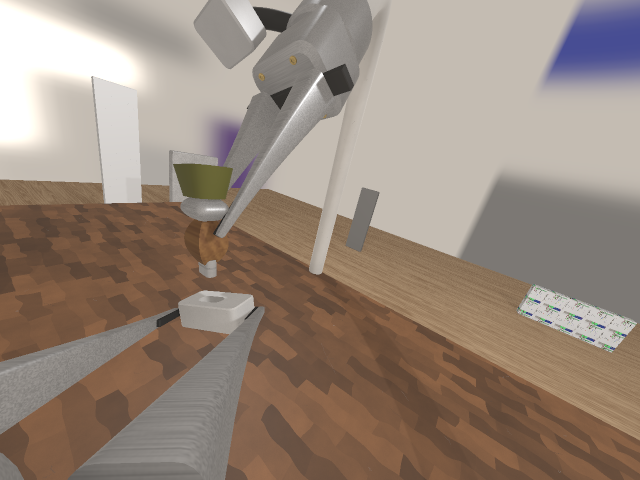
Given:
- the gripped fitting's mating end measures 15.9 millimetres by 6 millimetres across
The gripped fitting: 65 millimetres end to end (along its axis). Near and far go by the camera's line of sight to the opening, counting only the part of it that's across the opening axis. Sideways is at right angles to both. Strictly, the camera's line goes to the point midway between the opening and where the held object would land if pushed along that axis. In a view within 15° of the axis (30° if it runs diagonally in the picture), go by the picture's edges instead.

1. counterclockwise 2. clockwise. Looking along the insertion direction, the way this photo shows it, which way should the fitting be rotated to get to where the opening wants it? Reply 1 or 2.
1

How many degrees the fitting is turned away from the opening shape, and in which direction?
21.9° clockwise

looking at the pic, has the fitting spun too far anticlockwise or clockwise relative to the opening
clockwise

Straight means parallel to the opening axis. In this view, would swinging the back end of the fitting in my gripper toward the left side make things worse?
No

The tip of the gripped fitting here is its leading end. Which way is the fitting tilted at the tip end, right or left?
Left

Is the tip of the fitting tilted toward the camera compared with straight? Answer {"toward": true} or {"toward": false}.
{"toward": false}

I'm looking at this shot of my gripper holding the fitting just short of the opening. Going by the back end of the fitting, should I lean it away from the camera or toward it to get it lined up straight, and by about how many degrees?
Away from the camera, 6.7°
